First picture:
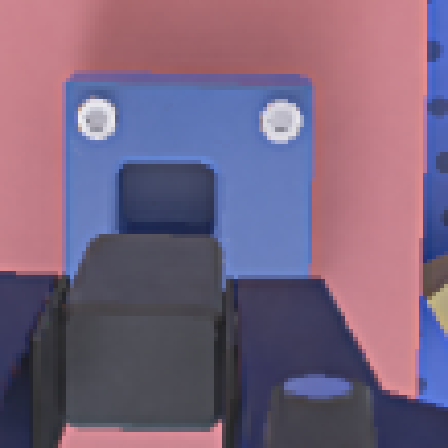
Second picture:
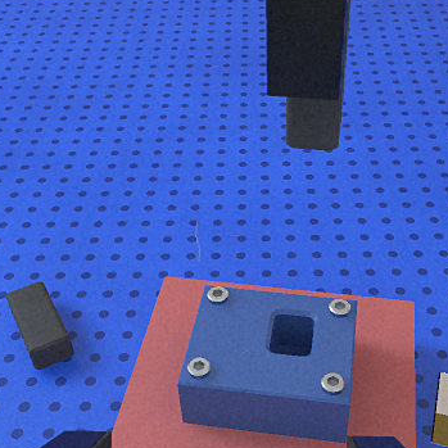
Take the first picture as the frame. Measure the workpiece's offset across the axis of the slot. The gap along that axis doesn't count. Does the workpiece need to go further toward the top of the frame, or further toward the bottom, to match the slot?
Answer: Further toward the bottom
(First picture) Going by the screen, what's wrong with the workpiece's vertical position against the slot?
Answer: It's high
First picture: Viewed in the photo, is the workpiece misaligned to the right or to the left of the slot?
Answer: Right
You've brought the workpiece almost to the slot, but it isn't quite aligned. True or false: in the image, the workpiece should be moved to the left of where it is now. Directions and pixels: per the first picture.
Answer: True
